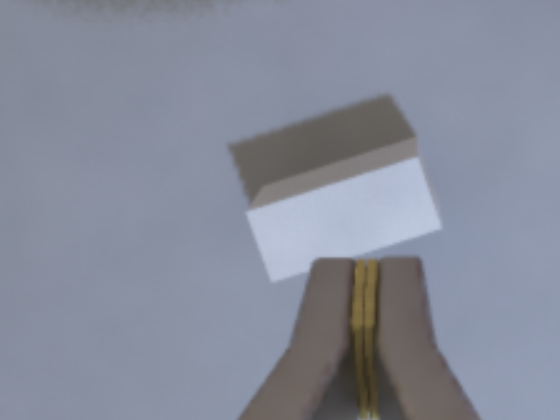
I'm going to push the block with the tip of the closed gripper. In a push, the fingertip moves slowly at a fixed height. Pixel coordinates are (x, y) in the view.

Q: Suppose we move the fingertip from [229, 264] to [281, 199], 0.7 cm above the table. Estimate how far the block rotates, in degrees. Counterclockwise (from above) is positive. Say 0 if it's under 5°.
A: -14
